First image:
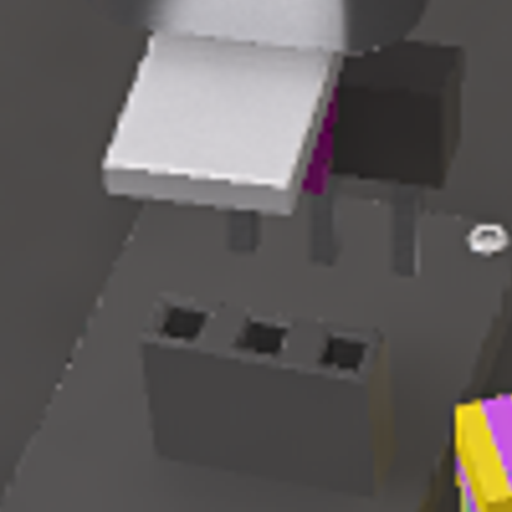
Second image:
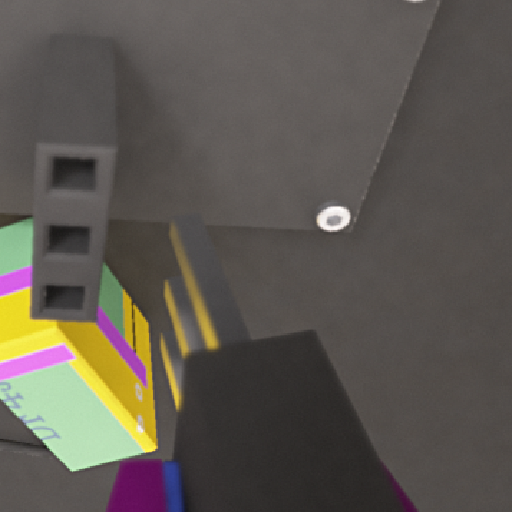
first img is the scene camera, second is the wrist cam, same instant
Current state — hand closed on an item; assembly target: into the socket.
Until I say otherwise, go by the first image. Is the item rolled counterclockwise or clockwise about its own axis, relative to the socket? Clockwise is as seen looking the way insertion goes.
Counterclockwise
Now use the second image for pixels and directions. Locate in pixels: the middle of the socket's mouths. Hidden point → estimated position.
[69, 244]
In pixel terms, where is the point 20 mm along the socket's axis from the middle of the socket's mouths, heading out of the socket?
[61, 397]
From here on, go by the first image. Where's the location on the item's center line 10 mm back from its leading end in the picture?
[324, 201]
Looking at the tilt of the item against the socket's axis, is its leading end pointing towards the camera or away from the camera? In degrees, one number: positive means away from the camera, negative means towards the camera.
-10
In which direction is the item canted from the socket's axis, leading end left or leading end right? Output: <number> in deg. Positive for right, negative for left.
-4
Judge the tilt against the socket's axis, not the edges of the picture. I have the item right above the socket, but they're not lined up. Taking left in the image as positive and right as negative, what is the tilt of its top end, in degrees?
-4°
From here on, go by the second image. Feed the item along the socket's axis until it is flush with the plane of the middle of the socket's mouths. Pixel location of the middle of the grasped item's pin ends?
[176, 272]
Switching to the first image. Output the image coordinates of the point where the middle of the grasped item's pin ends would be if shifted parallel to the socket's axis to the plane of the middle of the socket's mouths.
[325, 266]
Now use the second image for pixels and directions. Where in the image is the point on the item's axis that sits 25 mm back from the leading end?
[248, 498]
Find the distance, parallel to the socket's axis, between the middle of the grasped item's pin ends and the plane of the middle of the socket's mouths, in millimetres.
2 mm
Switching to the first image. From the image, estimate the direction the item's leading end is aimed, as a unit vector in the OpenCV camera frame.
[-0.08, 0.81, 0.59]
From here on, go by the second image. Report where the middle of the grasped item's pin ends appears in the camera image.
[178, 284]
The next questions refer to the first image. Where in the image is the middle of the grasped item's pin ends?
[324, 257]
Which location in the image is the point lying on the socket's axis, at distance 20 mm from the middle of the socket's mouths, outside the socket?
[252, 238]
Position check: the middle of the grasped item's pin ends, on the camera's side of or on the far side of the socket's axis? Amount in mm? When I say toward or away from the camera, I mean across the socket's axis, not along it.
Far side, 12 mm
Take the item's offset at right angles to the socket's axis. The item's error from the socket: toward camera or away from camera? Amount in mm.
Away from camera, 12 mm.
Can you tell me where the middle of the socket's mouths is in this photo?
[263, 335]
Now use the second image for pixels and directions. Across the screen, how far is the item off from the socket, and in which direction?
14 mm to the right
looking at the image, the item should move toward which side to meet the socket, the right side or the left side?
the left side
